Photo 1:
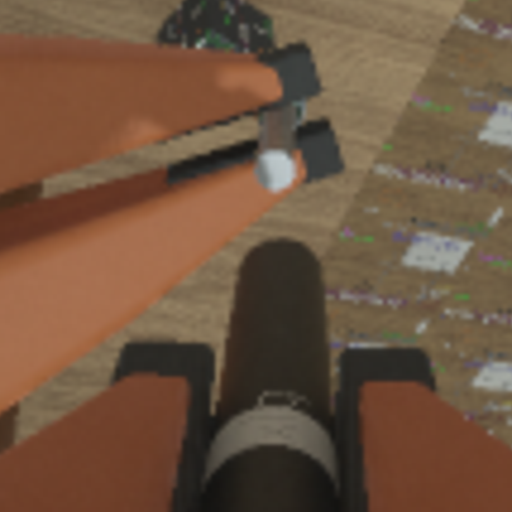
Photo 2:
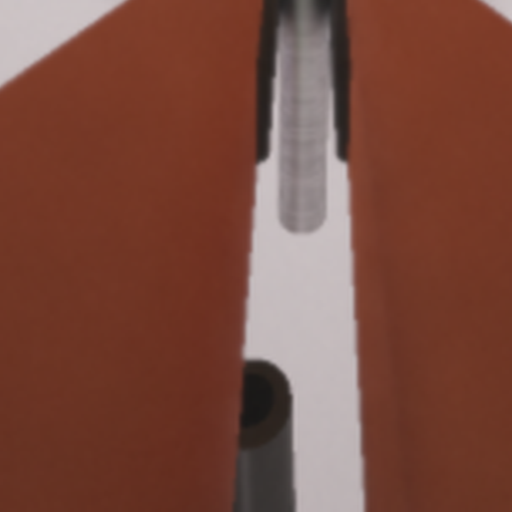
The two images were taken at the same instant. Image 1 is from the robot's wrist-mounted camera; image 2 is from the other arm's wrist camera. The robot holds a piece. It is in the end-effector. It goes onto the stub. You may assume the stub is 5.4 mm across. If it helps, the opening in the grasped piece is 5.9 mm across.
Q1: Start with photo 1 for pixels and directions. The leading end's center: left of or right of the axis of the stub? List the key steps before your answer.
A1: Leading end at (280, 278), stub at (274, 170)
Gap along the axis ≈ 22.8 mm
Pushed straight on, it lands at (283, 211)
Its miss has a component of 10.7 px right
Scale that way ≈ 7.42 px/mm
Offset = 10.7 / 7.42 = 1.4 mm
Answer: Right
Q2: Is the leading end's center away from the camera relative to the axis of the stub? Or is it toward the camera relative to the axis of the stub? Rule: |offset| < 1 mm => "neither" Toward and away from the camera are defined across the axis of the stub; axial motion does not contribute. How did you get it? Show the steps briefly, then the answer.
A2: Photo 1: leading end at (280, 278), stub at (274, 170)
Photo 2: leading end at (248, 399), stub at (302, 214)
Let g be the gap along the axis, d the offset away from photo 1's camera, and s the offset to the right in photo 1
s ≈ 1.4 mm
In photo 1 it looks 12.2 mm out along the axis: 0.3 g + 0.95 d - 0.02 s = 12.2
In photo 2 it looks 17.4 mm out along the axis: 0.75 g + 0.22 d - 0.62 s = 17.4
Solving: g = 22.7 mm, d = 5.7 mm
Answer: Away
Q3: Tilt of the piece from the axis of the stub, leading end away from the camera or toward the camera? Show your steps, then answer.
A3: Leading end at (280, 278)
30 mm back along its center line: (274, 405)
If it were straight, that would be at (274, 416)
The difference has a component of 10.6 px toward the camera
At about 10.55 px/mm, that's 10.6 / 10.55 = 1.0 mm
Its tail end leans asin(1.0 / 30) = 2° that way, so its leading end points away from the camera
Answer: Away
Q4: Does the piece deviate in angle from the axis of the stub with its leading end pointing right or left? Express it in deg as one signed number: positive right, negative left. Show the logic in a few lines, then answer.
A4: Leading end at (280, 278)
30 mm back along its center line: (274, 405)
If it were straight, that would be at (274, 416)
The difference has a component of 0.3 px left
At about 11.52 px/mm, that's 0.3 / 11.52 = 0.0 mm
Its tail end leans asin(0.0 / 30) = 0° that way
Answer: 0
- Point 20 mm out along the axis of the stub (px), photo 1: (271, 222)
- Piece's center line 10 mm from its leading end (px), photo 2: (251, 473)
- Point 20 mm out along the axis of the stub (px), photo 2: (300, 372)
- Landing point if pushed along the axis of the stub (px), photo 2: (249, 219)
